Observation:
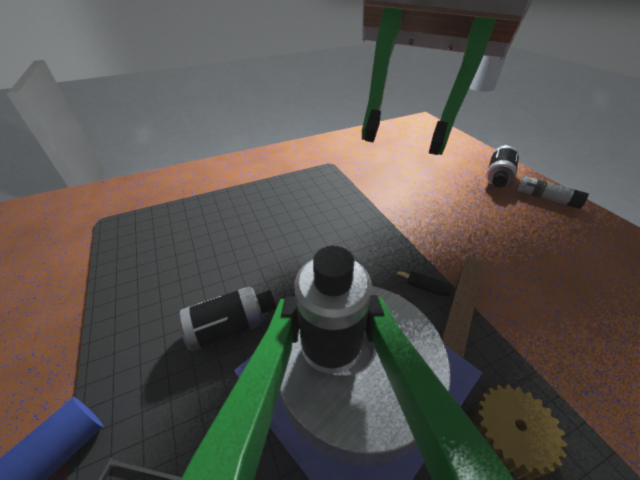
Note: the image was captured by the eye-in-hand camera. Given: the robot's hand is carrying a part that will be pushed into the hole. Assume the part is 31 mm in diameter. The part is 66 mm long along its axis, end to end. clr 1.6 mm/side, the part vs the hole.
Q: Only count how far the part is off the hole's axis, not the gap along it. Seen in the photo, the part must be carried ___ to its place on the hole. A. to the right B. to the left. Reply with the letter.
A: A
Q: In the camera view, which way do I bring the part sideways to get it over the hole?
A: To the right
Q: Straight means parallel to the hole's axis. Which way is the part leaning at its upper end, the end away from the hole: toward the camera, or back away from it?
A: Toward the camera
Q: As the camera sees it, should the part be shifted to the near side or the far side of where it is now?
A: the far side
